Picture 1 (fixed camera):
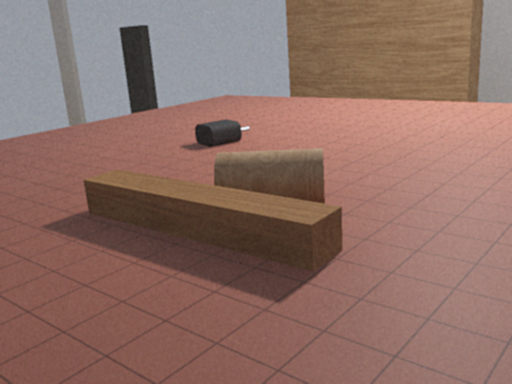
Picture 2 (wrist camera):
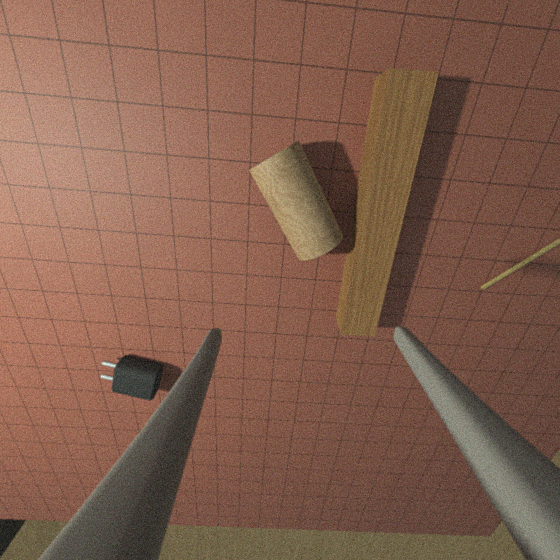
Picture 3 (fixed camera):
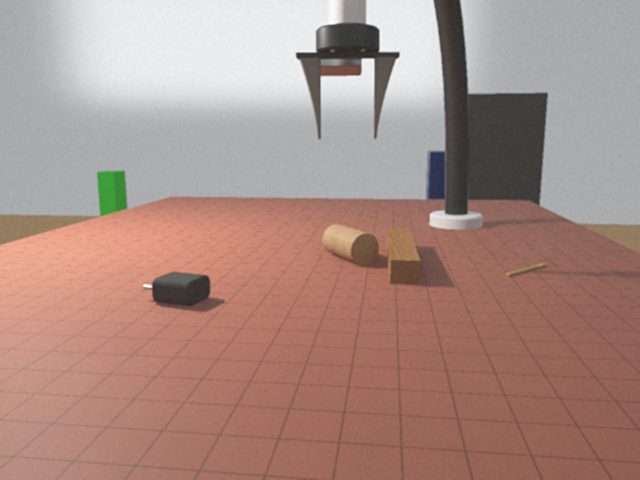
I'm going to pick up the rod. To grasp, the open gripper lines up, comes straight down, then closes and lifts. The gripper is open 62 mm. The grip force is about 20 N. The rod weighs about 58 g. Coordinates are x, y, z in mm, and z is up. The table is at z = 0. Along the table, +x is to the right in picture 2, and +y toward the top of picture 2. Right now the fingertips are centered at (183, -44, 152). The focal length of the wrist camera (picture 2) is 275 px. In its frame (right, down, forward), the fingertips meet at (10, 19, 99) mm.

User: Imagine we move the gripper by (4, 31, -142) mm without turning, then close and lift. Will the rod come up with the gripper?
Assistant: Yes

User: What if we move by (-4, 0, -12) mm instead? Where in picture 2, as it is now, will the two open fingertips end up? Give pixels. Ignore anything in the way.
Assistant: (218, 315) and (373, 314)

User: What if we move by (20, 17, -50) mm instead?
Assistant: (278, 245) and (403, 244)
